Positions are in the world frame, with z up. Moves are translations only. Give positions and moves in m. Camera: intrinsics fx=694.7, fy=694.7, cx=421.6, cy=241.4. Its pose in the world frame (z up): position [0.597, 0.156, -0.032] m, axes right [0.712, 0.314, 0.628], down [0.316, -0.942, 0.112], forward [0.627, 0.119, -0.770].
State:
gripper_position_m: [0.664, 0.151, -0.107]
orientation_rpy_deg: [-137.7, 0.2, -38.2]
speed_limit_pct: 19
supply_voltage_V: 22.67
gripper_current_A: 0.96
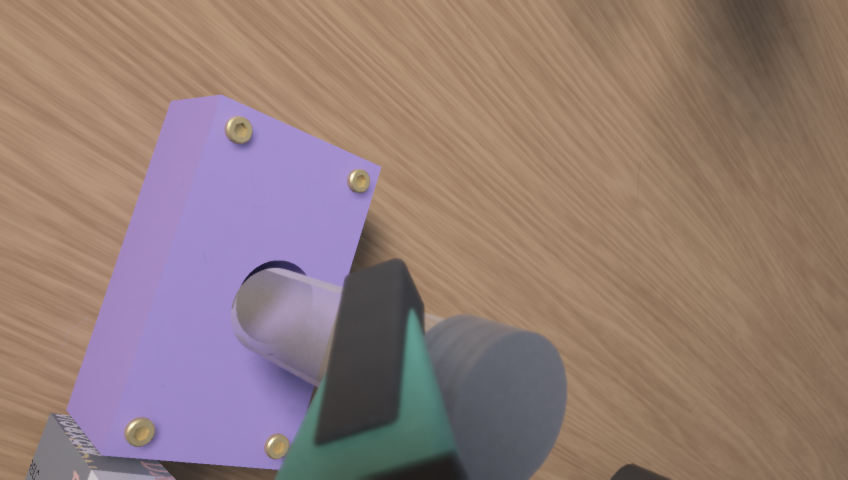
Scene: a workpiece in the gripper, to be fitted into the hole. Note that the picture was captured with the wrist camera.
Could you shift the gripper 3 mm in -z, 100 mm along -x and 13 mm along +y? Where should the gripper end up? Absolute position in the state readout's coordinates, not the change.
[0.564, 0.164, -0.110]
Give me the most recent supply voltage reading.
22.67 V
